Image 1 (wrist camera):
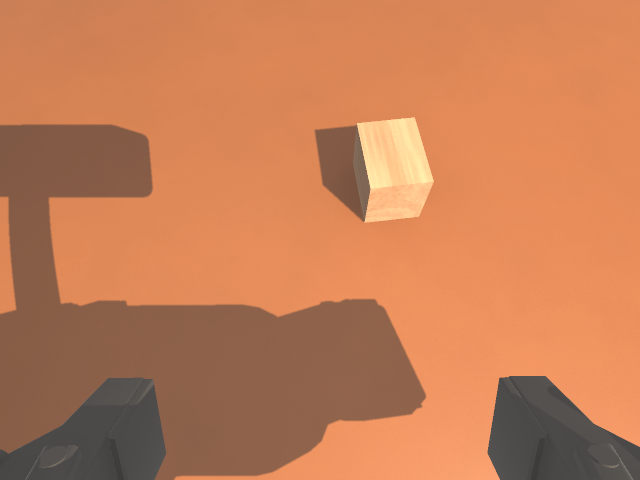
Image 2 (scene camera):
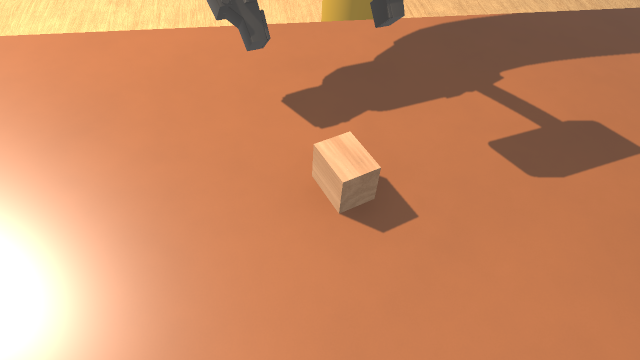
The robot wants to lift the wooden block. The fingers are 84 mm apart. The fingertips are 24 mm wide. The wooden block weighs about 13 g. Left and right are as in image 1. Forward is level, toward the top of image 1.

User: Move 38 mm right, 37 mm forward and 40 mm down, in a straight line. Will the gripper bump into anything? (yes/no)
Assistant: yes
